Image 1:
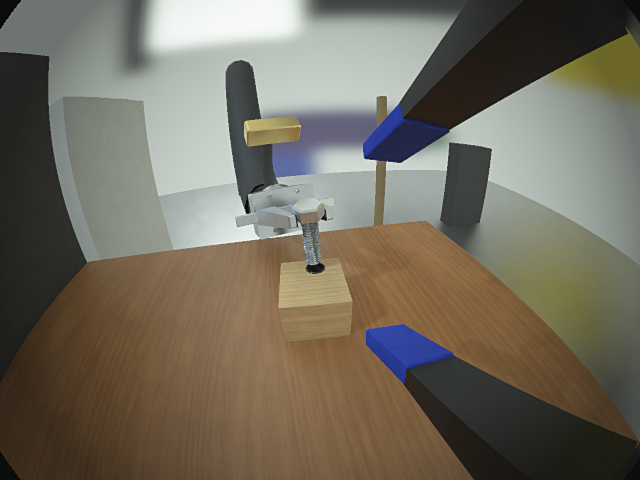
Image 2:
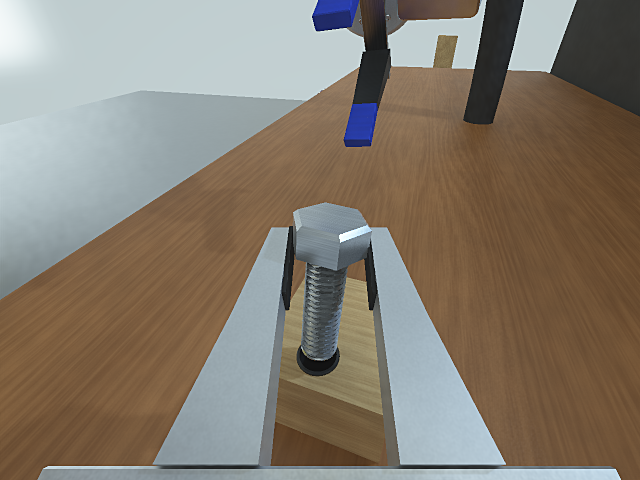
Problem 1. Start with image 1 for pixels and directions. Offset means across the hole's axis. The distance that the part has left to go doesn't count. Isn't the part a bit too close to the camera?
No

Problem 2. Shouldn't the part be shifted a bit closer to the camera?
Yes

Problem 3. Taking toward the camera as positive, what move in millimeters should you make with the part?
1.4 mm

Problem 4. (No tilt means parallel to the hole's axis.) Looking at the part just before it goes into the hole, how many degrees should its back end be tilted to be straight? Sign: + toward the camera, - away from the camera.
-8°

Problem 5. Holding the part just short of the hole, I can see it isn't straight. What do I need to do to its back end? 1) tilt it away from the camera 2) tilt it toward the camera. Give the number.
1

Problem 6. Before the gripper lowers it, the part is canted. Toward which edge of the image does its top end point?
Left

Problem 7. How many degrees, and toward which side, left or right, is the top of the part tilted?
2 degrees, left

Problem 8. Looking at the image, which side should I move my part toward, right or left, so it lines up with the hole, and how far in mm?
Right, 1.1 mm
